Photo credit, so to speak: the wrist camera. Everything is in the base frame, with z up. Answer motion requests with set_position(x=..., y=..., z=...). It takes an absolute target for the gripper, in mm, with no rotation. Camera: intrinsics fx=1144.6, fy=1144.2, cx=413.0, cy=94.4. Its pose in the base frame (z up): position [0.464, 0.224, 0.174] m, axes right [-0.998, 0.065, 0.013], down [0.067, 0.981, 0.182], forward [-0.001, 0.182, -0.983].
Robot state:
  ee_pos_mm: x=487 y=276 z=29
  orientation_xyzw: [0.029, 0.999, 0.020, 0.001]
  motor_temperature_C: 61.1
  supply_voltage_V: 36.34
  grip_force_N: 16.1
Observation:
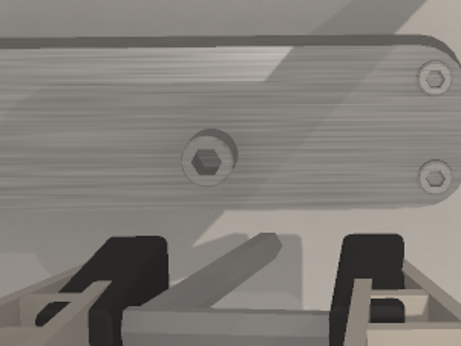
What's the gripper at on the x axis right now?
487 mm
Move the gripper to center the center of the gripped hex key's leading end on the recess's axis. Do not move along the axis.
set_position(x=497, y=263, z=29)
